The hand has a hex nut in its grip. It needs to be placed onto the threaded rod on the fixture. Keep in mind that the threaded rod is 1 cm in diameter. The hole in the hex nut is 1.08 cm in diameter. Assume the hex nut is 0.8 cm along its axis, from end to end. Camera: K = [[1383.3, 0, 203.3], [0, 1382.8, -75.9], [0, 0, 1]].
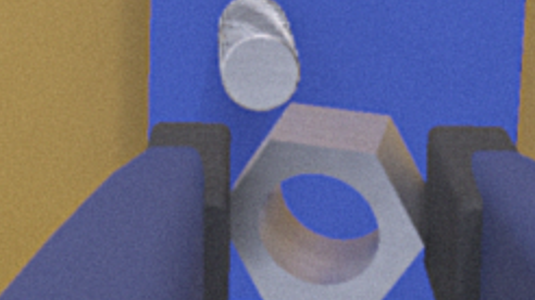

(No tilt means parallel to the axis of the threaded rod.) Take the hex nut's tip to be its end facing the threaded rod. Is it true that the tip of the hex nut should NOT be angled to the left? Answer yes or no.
no
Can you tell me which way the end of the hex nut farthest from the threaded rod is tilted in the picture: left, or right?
Left
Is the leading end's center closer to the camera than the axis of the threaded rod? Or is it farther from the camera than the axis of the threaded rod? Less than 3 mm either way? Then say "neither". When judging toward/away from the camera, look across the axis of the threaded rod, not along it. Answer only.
neither
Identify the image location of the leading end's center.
(336, 187)
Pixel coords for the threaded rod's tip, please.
(260, 73)
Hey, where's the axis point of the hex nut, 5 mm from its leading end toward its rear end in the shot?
(326, 211)
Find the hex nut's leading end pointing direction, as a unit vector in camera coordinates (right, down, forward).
[0.28, -0.27, 0.92]
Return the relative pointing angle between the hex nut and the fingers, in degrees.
16 degrees
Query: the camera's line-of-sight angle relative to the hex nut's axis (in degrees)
28 degrees
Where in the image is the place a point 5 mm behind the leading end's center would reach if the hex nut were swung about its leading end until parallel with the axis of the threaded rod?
(342, 206)
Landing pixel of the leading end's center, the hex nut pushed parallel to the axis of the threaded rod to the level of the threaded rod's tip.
(304, 74)
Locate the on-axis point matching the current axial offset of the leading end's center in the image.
(279, 185)
